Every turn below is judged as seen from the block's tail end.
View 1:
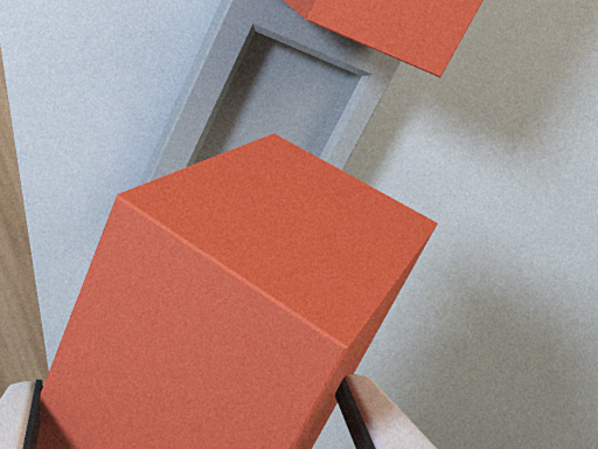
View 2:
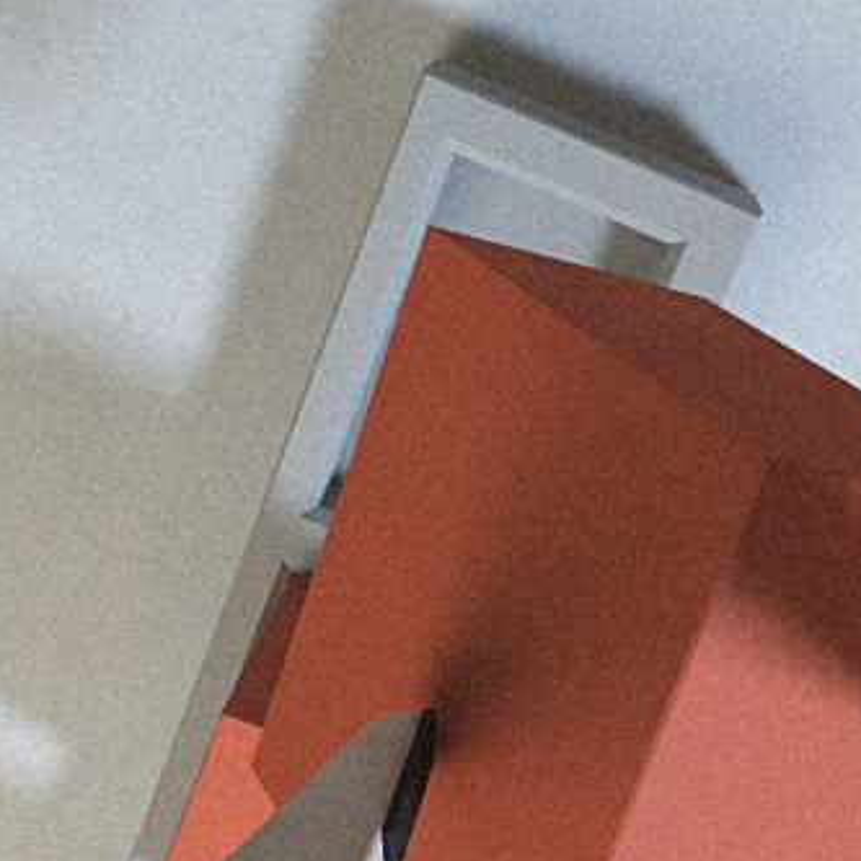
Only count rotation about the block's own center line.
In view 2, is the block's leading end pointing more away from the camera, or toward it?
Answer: away

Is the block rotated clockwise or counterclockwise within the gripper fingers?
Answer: clockwise
